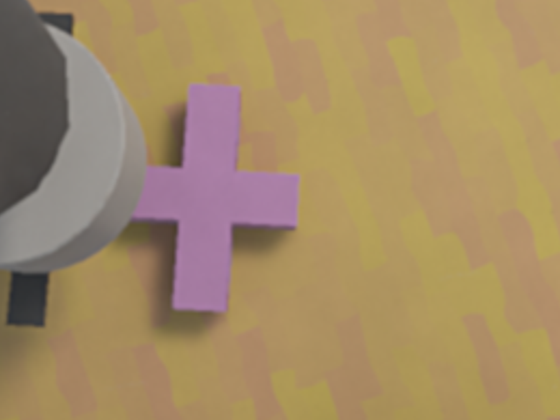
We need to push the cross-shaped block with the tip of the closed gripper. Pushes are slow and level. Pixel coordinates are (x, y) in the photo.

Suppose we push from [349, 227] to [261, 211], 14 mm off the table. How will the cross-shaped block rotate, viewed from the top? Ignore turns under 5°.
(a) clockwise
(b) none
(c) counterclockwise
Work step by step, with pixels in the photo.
In the photo, it goes mostly left.
The center of mass is at [208, 198].
The push's line passes through the center of mass.
Pushing left, through the center of mass, slides it with almost no turn.
Answer: b
